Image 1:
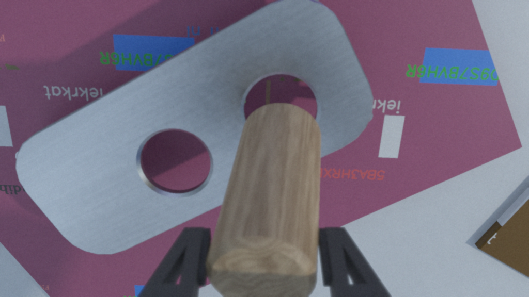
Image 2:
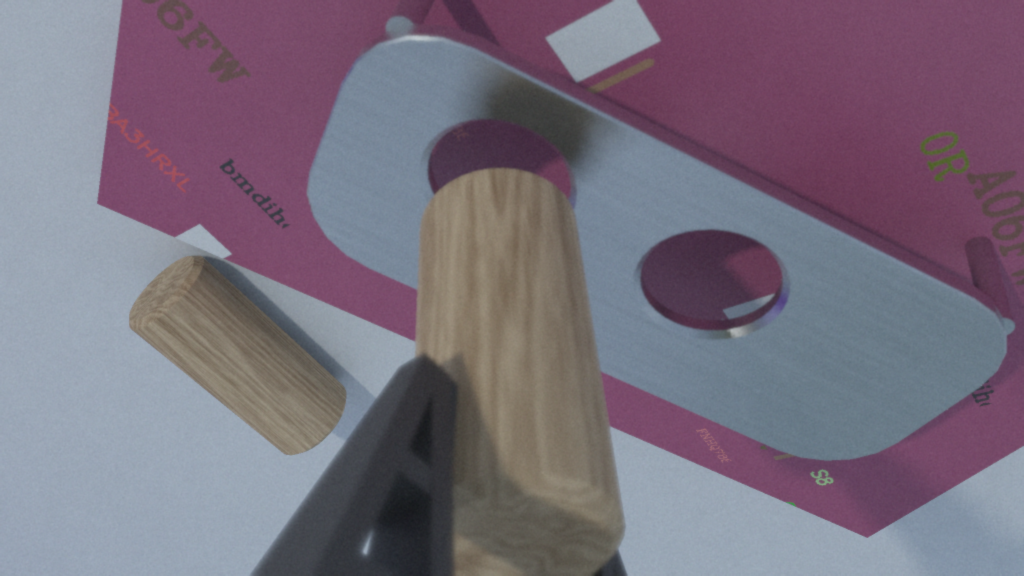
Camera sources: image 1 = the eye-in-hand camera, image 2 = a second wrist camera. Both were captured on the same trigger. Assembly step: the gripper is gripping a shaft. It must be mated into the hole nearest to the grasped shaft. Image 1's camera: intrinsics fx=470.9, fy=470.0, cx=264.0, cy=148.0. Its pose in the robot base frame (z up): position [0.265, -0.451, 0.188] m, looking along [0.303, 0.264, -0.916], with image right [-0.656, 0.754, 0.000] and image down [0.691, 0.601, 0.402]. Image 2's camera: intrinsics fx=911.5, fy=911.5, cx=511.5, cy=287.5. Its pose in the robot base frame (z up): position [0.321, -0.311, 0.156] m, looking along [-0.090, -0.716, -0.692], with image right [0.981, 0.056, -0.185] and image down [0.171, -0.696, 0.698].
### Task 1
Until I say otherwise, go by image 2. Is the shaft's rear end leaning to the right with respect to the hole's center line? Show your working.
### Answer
Tip at [498, 225]
50 mm back along its center line: [514, 487]
If it were straight, that would be at [418, 490]
The difference has a component of 89.2 px to the right
At about 8.18 px/mm, that's 89.2 / 8.18 = 10.9 mm
Its rear end leans asin(10.9 / 50) = 13° that way, so its tip points to the left
So: Yes
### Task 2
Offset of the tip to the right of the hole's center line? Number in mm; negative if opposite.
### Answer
2.1
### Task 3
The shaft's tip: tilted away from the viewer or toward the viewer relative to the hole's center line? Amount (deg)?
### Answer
5° away
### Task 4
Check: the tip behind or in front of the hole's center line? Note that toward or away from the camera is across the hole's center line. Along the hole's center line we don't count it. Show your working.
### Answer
Image 2: tip at [498, 225], hole at [497, 186]
Image 1: tip at [281, 134], hole at [280, 111]
Let g be the gap along the axis, d the offset away from image 2's camera, and s the offset to the right in image 2
s ≈ 2.1 mm
In image 2 it looks 5.9 mm out along the axis: 0.65 g + 0.76 d - 0.01 s = 5.9
In image 1 it looks 7.4 mm out along the axis: 0.33 g - 0.8 d + 0.51 s = 7.4
Solving: g = 12.4 mm, d = -2.8 mm
So: In front
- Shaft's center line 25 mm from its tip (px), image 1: [274, 184]
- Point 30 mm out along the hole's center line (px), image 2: [457, 311]
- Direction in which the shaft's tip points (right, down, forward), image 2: [-0.05, -0.68, 0.73]
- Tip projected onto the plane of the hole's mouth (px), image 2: [512, 178]
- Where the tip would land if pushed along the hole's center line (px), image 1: [280, 120]
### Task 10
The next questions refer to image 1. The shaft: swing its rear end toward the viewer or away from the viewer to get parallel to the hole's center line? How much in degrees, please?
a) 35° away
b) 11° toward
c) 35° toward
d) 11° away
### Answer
b
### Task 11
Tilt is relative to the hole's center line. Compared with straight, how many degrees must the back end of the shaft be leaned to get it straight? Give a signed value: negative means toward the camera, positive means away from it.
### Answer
-11°
